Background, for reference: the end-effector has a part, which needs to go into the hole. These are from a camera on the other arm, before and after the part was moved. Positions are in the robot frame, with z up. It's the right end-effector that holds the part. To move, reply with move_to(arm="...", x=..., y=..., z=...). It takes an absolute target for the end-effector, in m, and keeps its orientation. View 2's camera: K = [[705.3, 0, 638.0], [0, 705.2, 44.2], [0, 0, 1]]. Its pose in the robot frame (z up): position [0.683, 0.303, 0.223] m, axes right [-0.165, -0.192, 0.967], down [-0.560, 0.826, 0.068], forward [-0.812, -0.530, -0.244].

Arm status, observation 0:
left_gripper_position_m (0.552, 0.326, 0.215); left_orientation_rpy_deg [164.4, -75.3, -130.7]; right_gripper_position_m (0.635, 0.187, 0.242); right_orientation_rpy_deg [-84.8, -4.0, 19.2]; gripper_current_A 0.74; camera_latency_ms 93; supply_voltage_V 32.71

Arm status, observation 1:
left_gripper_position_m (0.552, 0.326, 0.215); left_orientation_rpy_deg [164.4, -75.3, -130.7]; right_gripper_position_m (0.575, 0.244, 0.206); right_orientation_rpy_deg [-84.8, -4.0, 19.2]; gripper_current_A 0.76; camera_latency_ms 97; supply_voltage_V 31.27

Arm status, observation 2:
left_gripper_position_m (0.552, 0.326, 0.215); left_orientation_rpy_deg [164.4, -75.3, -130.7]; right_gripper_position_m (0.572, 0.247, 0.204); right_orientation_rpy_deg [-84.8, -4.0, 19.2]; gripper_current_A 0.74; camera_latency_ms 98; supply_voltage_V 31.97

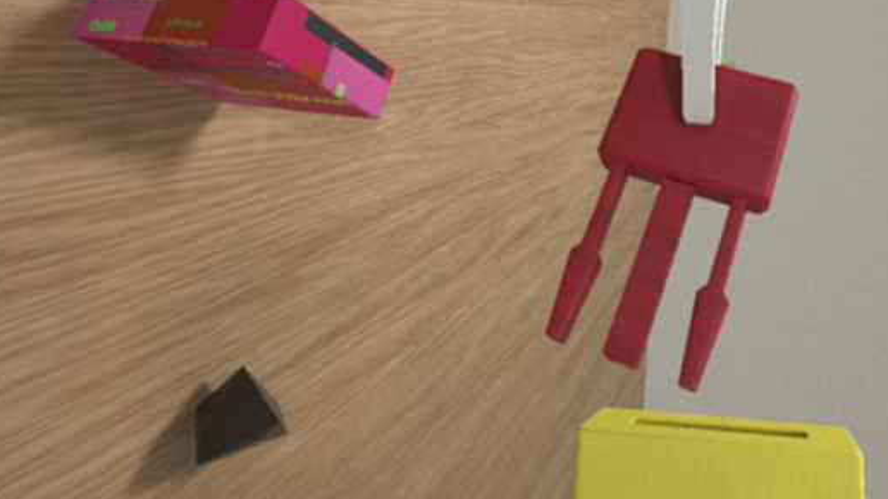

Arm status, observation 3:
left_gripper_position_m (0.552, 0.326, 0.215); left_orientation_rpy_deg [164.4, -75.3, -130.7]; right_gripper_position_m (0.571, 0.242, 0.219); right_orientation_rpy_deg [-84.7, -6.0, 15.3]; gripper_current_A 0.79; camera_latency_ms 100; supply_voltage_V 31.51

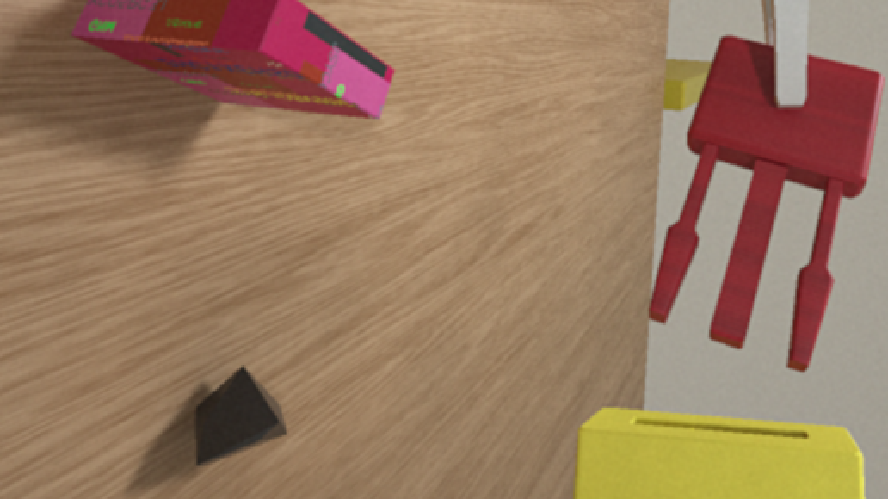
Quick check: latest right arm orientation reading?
[-84.7, -6.0, 15.3]

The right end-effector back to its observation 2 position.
move_to(arm="right", x=0.572, y=0.247, z=0.204)

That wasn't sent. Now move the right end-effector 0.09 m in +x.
move_to(arm="right", x=0.661, y=0.242, z=0.219)
